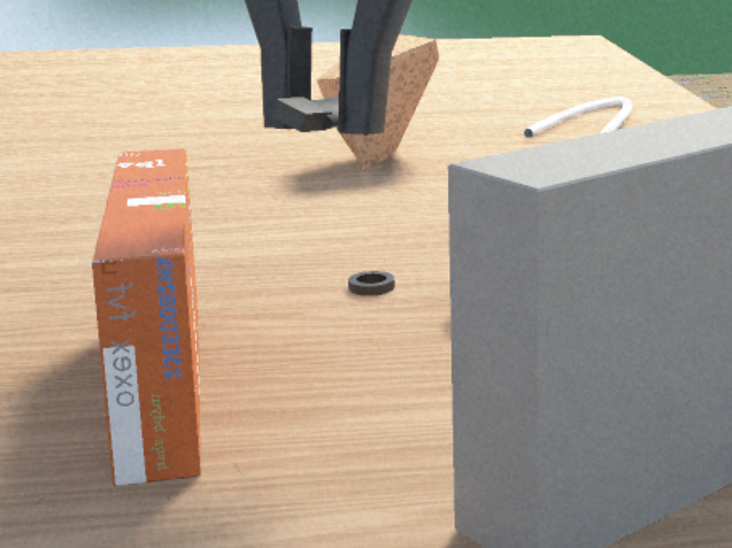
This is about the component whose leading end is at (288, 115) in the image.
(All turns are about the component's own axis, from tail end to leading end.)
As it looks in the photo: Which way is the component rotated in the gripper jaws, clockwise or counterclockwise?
Clockwise

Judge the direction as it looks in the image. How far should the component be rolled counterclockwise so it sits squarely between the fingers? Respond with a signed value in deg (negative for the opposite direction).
19

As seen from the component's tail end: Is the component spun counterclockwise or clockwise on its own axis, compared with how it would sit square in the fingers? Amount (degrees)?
Counterclockwise, 19 degrees
